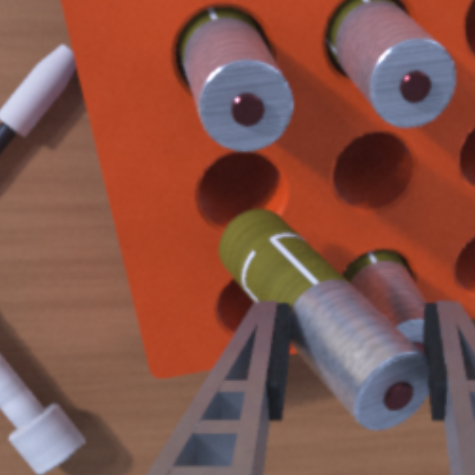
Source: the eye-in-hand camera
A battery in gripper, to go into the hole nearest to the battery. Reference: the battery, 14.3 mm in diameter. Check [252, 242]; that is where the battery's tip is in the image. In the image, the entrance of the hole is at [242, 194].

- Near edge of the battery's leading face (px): [243, 211]
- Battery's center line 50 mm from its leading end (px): [396, 393]
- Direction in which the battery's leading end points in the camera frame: [-0.51, -0.53, 0.68]
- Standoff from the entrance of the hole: 7.5 mm
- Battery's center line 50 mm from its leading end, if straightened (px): [310, 413]
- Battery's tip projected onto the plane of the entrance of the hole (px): [246, 223]
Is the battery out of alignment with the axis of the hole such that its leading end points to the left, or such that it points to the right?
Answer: Left
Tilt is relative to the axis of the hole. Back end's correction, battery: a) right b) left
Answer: b
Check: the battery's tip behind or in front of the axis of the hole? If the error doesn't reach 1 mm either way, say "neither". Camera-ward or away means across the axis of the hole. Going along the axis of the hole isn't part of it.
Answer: Behind
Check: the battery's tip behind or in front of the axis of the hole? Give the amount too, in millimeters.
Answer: Behind, 6.4 mm
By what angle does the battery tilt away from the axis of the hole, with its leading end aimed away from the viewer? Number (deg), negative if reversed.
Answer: -4
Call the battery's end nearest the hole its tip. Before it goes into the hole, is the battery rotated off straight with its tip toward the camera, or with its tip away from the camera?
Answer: It's rotated with its tip toward the camera.
